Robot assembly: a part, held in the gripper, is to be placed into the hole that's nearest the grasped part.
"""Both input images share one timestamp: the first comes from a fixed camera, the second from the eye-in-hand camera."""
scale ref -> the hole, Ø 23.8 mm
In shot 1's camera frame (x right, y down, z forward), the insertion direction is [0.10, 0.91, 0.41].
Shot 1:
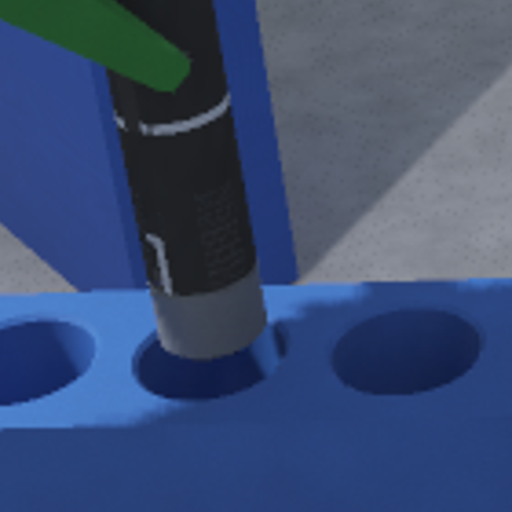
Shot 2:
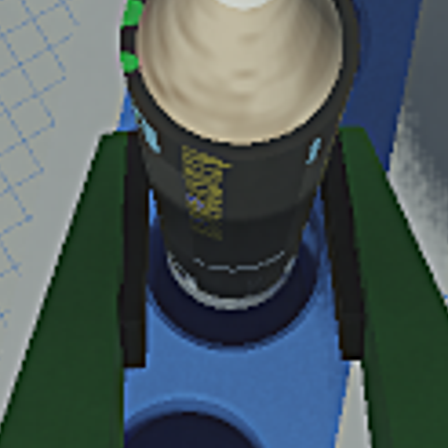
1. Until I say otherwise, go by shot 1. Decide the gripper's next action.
It's lined up and straight, so guide it straight in.
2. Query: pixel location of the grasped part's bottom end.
(214, 331)
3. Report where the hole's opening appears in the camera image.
(211, 352)
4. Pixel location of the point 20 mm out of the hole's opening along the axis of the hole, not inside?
(191, 244)
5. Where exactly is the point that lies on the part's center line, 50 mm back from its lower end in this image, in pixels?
(161, 48)
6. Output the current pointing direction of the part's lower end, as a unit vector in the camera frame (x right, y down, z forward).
[0.10, 0.91, 0.40]
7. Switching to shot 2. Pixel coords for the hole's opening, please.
(232, 256)
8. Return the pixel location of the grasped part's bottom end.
(231, 244)
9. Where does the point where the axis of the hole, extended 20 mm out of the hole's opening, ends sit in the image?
(234, 234)
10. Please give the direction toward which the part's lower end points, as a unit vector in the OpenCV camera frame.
[-0.07, 0.17, 0.98]
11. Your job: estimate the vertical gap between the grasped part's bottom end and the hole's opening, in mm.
3.6 mm
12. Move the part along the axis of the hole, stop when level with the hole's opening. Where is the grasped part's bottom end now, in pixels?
(231, 248)
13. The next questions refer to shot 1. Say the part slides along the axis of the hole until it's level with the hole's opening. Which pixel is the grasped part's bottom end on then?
(217, 350)
